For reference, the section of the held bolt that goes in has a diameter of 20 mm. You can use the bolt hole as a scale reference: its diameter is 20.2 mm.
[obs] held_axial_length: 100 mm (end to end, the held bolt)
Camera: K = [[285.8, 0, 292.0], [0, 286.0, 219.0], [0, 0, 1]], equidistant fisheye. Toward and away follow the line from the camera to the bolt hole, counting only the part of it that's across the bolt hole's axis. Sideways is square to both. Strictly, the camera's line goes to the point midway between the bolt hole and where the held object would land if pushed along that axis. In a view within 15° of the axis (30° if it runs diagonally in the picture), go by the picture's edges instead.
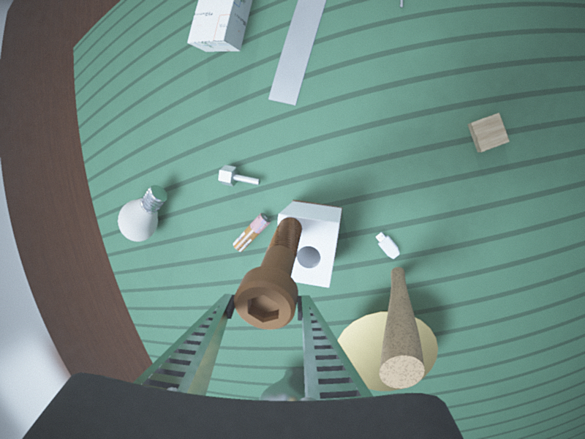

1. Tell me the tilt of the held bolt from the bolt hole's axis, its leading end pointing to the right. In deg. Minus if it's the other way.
-7
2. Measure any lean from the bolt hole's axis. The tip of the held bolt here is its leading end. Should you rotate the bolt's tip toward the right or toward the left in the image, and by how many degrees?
Toward the right, 7°
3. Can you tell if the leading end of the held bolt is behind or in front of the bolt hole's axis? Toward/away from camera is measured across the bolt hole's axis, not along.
in front
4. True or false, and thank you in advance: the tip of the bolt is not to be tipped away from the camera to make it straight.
False
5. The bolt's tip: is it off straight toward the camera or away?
Toward, by 6°.
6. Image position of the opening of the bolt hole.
(308, 257)
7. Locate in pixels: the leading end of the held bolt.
(290, 227)
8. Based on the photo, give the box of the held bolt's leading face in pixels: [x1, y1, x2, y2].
[278, 217, 301, 238]
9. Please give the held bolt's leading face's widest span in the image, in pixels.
23
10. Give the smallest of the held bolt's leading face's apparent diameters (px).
21
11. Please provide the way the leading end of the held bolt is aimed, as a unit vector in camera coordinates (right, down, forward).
[0.12, -0.37, 0.92]
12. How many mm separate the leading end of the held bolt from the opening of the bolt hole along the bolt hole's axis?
4 mm
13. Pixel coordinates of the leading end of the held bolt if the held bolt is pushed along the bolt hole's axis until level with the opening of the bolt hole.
(291, 226)
